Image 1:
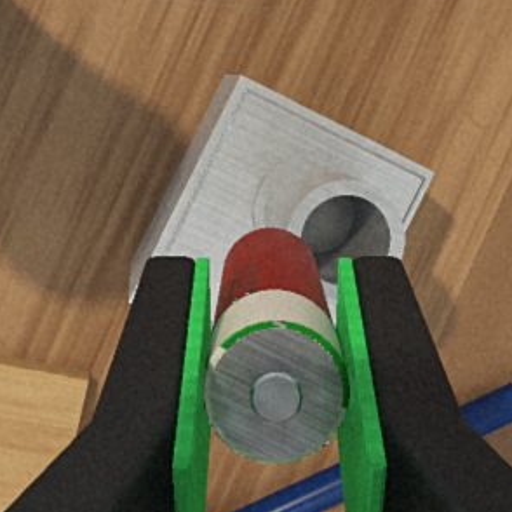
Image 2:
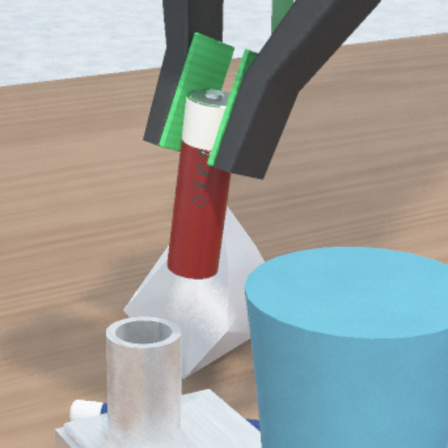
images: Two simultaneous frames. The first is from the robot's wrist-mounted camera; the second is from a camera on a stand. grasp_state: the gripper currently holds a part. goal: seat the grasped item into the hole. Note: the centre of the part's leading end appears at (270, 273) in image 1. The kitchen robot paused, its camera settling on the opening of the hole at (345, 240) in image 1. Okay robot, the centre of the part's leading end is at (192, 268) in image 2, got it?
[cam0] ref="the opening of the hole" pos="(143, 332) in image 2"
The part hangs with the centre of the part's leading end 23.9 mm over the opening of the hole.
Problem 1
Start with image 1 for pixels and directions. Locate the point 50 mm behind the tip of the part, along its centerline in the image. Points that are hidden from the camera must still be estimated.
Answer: (276, 394)
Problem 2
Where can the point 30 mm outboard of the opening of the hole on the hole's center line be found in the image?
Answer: (390, 278)
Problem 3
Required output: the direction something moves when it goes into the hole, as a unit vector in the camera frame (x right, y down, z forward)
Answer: [-0.13, -0.08, 0.99]
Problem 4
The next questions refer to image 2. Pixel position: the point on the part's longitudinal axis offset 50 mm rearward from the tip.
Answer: (214, 97)
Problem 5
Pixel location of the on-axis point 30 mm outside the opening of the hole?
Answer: (142, 235)
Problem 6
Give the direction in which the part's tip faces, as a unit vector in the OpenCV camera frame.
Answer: [-0.14, 0.88, 0.45]
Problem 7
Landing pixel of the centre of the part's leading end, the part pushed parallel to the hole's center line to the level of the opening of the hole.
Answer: (191, 346)
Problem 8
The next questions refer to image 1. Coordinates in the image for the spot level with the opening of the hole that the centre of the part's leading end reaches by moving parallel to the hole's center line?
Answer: (251, 244)
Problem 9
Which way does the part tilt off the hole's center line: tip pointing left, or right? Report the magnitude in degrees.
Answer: right, 7.2°
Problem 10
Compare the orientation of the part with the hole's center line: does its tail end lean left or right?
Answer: left
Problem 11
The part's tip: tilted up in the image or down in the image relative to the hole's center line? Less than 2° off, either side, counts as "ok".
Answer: ok
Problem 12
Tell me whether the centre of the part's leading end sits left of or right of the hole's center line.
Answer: left
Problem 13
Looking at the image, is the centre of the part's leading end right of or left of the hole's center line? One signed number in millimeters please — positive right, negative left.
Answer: -17.0
